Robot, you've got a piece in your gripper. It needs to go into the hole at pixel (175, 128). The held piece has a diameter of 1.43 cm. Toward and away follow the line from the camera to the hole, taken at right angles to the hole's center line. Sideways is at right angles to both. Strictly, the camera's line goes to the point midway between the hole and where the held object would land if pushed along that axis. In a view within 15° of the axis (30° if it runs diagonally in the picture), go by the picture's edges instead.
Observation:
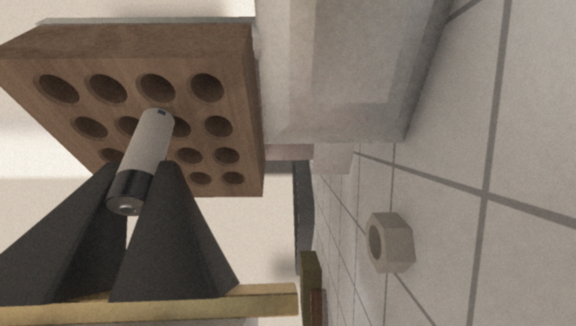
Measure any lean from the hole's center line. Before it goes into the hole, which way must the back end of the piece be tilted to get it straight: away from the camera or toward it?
The back end must be tilted 5° away from the camera.
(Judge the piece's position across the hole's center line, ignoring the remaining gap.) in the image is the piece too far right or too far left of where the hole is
too far left
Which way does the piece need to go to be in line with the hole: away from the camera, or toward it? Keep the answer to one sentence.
It needs to go away from the camera.
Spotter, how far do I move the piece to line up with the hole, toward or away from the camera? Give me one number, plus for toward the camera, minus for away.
-3.2 mm
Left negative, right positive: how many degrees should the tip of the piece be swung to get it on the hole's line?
6°
